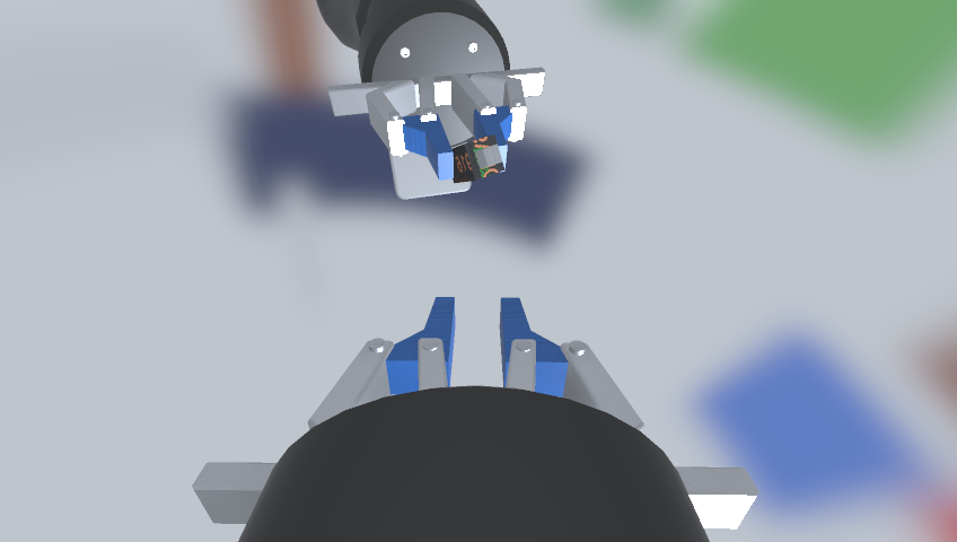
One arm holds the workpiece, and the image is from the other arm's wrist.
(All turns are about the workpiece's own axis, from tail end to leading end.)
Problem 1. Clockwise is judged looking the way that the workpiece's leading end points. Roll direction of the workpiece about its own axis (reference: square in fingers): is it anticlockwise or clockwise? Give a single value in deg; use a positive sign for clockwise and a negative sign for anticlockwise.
11
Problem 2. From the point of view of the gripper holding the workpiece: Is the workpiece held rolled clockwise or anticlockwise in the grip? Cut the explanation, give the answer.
clockwise
